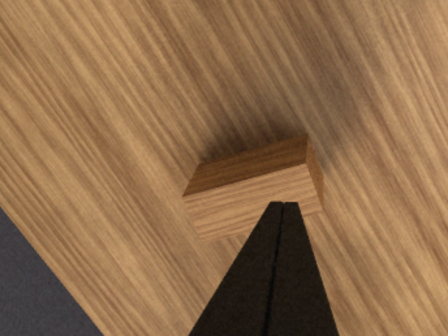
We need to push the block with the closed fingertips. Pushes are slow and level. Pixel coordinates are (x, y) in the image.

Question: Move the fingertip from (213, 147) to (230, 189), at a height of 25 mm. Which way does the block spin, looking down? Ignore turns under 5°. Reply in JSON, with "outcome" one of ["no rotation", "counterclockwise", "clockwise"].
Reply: {"outcome": "counterclockwise"}

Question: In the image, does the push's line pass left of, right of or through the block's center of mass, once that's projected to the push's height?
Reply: Left of it

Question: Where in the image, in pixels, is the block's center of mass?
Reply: (257, 186)

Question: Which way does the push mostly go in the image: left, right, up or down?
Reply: down
